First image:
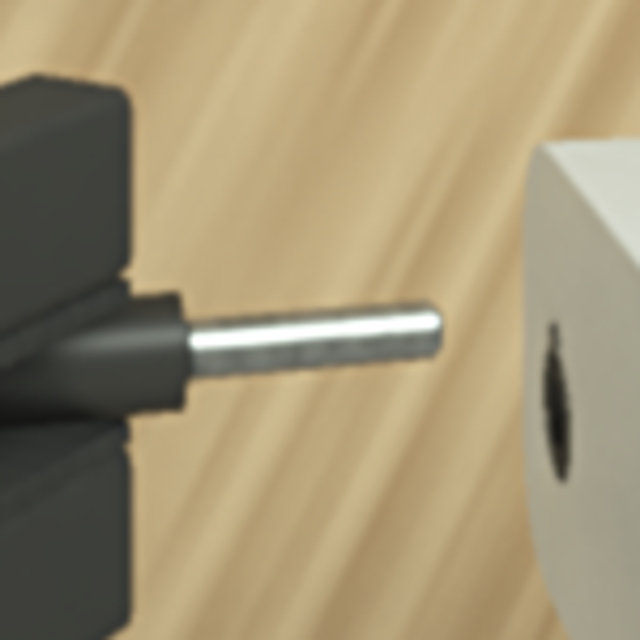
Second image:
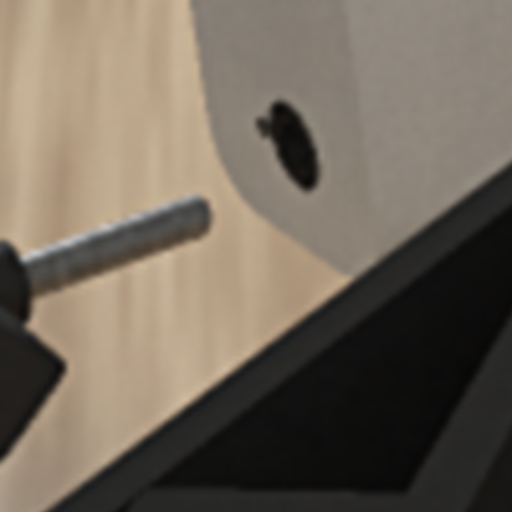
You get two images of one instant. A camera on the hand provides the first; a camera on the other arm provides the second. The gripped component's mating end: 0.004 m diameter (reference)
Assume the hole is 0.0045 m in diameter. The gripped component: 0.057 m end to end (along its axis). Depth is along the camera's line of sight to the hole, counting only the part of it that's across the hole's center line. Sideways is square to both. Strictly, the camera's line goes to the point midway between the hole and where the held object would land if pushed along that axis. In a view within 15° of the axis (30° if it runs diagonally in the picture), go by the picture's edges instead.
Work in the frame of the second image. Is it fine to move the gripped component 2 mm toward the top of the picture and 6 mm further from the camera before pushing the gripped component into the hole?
No. That move goes the wrong way. Tilt the gripped component's back end 5° toward the bottom of the picture and 3° further from the camera, pivoting on its tip. Move the gripped component 2 mm toward the top of the picture and 6 mm nearer to the camera. Then slide it straight in.
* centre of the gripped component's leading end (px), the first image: (438, 328)
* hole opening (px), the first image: (557, 413)
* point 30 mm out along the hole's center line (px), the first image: (107, 442)
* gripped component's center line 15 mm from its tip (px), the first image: (224, 347)
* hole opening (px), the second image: (294, 145)
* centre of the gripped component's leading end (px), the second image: (205, 212)
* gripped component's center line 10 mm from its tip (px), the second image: (100, 251)
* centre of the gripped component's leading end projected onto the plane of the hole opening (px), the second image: (277, 178)
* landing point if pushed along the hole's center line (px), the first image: (540, 322)
